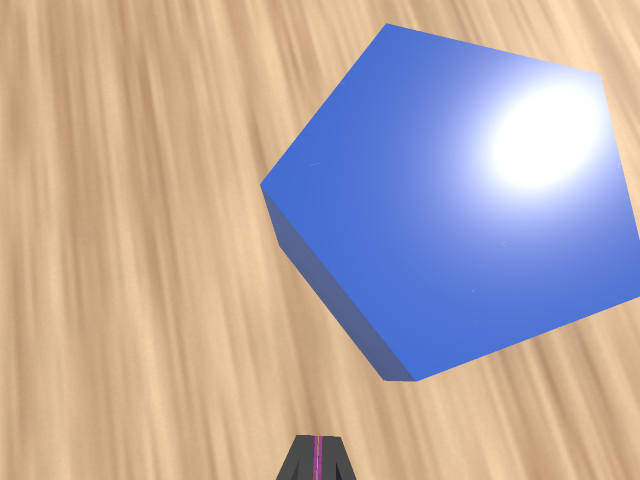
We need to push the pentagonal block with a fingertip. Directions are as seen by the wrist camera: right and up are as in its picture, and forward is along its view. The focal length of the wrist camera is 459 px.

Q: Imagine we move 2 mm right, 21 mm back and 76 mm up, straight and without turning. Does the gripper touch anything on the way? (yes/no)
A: yes

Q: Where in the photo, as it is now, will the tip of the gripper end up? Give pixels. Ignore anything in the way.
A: (330, 61)

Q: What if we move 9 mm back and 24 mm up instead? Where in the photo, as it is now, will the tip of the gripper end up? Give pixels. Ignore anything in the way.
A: (317, 348)
